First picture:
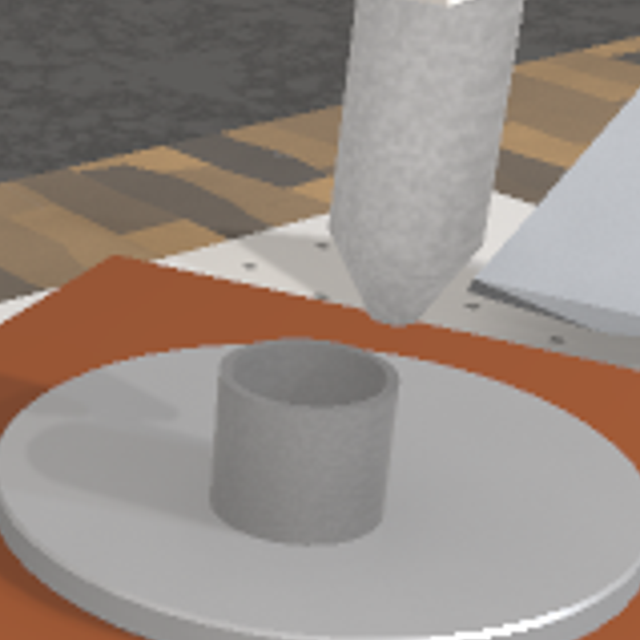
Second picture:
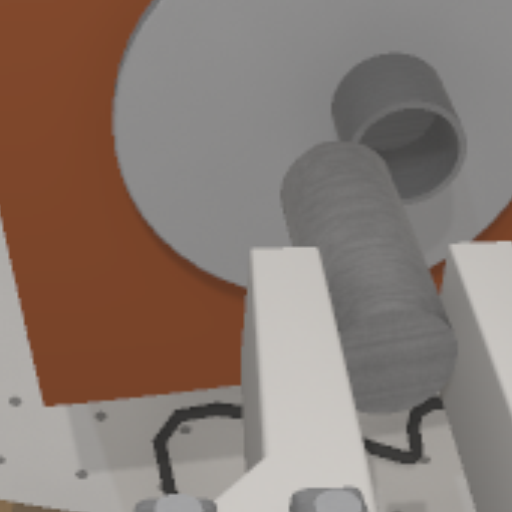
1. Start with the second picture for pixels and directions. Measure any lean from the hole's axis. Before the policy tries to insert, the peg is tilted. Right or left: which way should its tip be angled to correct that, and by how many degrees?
Right, 1.6 degrees

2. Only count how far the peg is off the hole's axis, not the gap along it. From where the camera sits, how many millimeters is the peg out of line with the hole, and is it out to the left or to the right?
12.3 mm, to the left

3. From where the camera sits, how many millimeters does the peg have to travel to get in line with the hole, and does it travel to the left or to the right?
12.3 mm, to the right

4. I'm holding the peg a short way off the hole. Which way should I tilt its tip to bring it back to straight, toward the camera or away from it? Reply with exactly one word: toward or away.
toward

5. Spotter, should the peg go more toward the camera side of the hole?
No

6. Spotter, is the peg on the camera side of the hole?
Yes

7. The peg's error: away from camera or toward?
Toward the camera.
